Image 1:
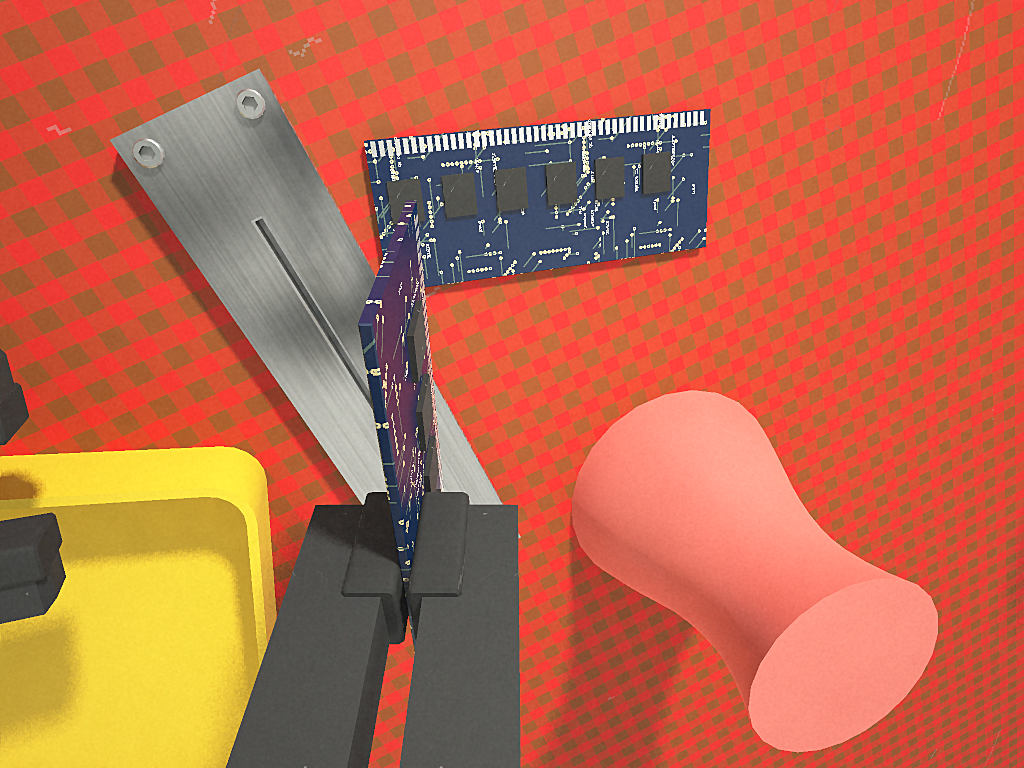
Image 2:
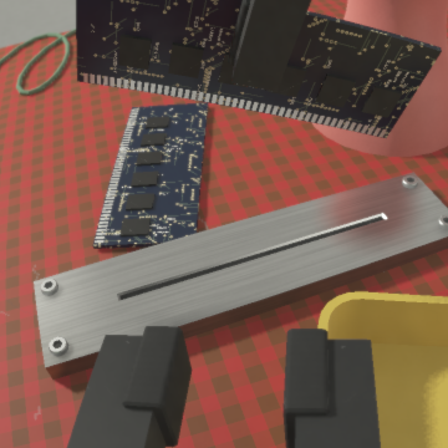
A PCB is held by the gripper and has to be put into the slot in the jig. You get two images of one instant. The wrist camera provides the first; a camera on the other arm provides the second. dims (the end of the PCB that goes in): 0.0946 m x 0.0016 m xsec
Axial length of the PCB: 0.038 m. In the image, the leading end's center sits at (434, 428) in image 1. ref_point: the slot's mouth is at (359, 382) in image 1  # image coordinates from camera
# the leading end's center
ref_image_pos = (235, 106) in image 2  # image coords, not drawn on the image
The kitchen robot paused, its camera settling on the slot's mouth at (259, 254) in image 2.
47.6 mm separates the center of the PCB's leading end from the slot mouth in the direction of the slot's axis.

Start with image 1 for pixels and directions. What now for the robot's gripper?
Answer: Tilt the PCB's back end 15.9 degrees to the right and 13.9 degrees nearer to the camera, pivoting on its leading end. Roll it 22.4 degrees anticlockwise, as seen from its back end. Shift the PCB 14.6 mm to the left and 4.7 mm further from the camera. Then guide it straight in.
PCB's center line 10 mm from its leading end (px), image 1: (428, 462)
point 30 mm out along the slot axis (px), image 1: (363, 428)
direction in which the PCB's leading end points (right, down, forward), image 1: [0.00, -0.59, 0.80]
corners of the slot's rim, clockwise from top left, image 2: (125, 292), (377, 215), (380, 219), (126, 297)
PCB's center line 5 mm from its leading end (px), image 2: (239, 94)
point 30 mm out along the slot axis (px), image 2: (255, 183)
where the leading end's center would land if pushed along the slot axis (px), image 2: (243, 224)
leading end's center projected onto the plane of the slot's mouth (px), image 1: (409, 355)
